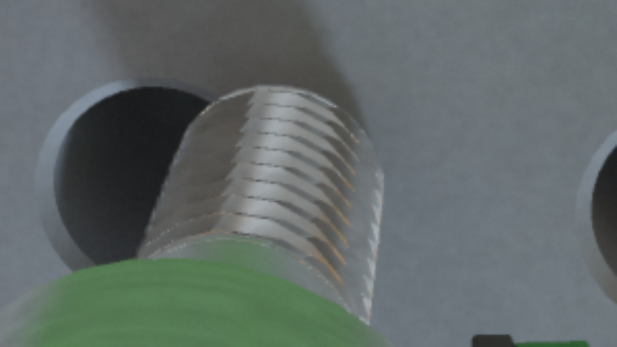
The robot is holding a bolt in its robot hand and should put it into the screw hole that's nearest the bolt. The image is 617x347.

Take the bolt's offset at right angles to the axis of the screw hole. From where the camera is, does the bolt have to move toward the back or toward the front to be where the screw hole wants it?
back
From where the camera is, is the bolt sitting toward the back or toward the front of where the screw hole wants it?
front
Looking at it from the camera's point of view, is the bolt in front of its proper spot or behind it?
front
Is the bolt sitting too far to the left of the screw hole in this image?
No
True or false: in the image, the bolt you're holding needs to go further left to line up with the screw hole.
True
